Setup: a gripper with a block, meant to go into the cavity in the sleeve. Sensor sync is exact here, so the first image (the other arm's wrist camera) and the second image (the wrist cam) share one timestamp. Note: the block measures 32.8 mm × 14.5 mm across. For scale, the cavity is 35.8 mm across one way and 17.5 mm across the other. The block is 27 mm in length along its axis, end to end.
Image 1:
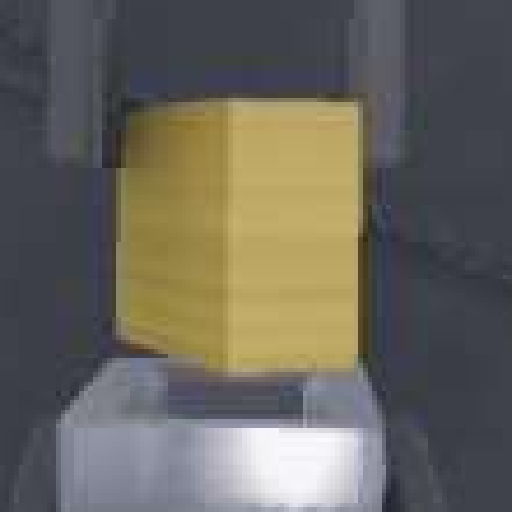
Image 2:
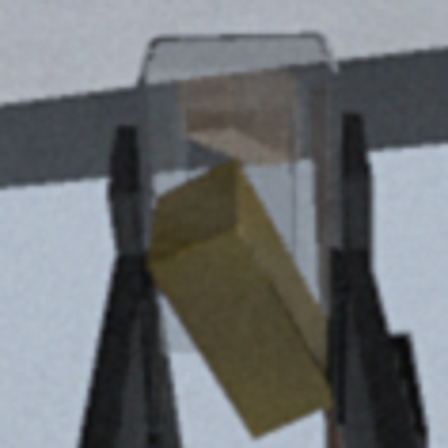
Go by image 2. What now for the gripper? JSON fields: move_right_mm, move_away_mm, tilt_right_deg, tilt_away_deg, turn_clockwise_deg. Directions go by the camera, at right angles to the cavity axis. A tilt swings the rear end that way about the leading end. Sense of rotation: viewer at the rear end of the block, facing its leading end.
{"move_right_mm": 0.0, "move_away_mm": -5.3, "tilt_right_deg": 0, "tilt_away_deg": 0, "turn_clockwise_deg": 26}
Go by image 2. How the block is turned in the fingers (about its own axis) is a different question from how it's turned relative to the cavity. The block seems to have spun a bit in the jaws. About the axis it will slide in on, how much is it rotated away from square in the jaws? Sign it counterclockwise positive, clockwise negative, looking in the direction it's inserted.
26°
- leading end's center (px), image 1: [228, 352]
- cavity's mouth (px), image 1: [229, 388]
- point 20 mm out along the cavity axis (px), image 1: [231, 214]
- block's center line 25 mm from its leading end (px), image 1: [230, 126]
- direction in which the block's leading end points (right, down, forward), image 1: [-0.01, 1.00, 0.09]
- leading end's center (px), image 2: [243, 258]
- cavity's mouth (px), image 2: [241, 217]
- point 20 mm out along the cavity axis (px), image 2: [243, 268]
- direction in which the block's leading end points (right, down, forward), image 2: [-0.04, -0.35, 0.94]
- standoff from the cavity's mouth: 4.9 mm
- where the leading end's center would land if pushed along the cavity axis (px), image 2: [243, 246]
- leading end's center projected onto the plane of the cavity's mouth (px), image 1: [227, 396]
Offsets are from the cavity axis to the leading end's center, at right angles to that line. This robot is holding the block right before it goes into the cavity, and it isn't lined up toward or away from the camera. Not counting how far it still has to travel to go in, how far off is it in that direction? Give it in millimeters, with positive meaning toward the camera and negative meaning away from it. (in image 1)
+5.3 mm
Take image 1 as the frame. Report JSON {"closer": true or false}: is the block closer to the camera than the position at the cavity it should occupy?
{"closer": true}
